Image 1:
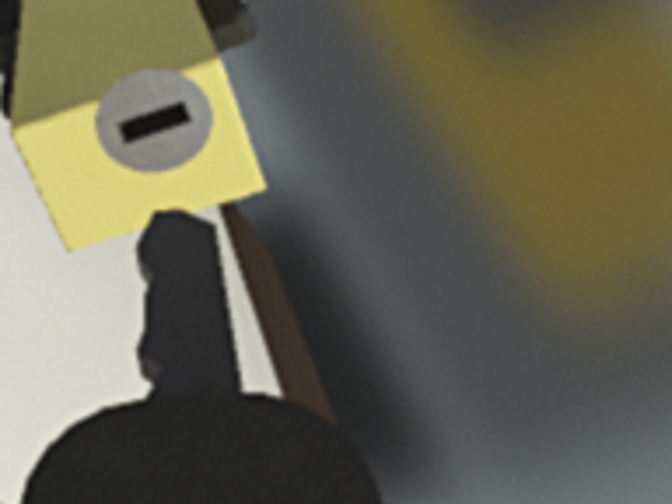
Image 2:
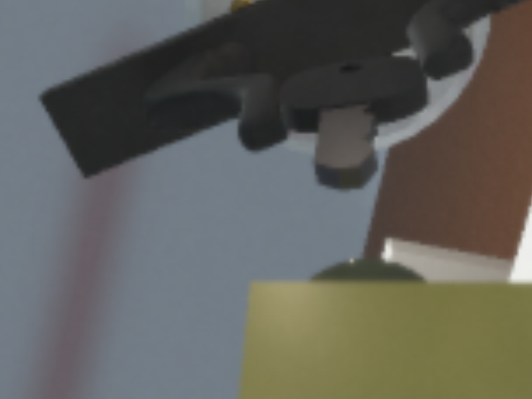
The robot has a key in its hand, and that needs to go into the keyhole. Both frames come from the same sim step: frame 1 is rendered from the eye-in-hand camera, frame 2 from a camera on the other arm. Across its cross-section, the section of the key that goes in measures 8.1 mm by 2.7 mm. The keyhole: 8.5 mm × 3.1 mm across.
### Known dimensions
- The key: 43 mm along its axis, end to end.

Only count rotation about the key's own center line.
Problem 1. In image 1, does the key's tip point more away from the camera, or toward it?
away

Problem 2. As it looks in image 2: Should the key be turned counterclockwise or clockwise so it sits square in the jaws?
counterclockwise

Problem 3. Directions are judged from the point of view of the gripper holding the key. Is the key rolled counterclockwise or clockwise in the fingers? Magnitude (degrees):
12.6 deg counterclockwise

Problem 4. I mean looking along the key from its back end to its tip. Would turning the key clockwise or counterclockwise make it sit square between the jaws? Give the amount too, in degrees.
12.6 deg clockwise

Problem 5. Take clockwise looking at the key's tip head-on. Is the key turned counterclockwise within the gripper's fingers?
no
